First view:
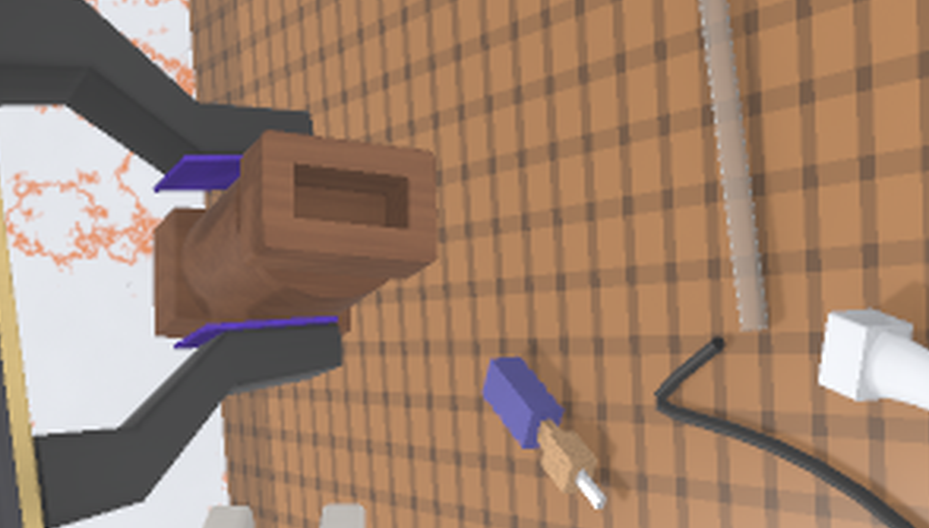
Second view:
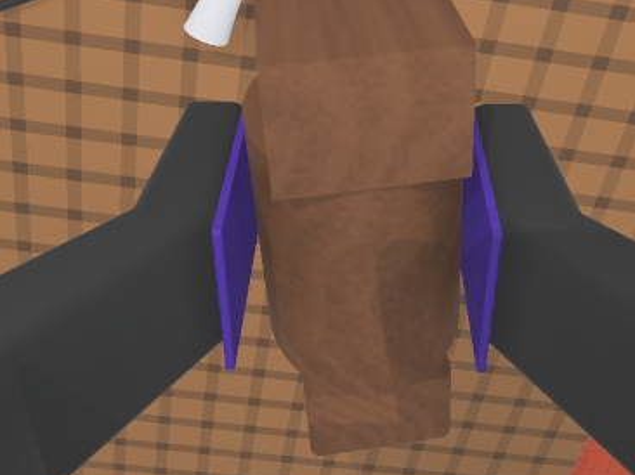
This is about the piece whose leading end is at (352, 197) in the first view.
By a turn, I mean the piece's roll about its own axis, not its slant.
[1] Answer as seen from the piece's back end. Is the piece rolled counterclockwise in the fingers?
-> yes
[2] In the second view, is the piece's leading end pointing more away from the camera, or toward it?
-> away
